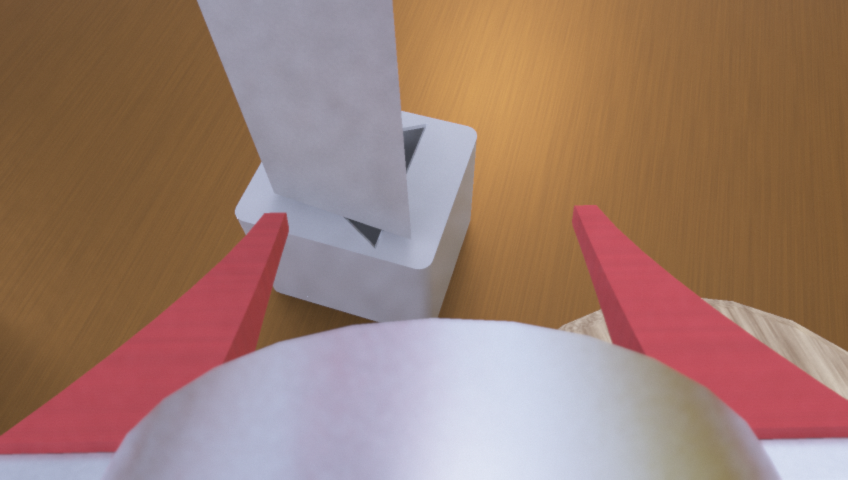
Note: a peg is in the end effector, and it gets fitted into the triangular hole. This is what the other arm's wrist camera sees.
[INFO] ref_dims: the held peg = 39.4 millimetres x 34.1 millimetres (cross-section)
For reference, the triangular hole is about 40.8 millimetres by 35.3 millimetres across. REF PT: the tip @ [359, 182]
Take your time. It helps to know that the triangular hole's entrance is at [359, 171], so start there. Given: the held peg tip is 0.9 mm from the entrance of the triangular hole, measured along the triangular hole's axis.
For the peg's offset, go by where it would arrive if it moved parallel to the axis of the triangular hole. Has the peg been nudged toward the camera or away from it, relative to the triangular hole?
Toward it
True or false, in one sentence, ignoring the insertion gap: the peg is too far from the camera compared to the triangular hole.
False, it is not too far from the camera.
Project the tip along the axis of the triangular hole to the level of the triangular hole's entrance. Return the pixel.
[360, 184]
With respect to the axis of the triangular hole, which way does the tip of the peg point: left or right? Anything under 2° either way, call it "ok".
ok
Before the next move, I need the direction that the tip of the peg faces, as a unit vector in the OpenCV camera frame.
[0.02, 0.51, 0.86]
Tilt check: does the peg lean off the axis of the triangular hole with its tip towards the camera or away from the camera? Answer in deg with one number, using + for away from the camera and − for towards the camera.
0
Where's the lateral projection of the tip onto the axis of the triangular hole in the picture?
[359, 169]
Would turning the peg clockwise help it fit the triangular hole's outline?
Yes.
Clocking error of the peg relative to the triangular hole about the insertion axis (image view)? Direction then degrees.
CCW 26 deg
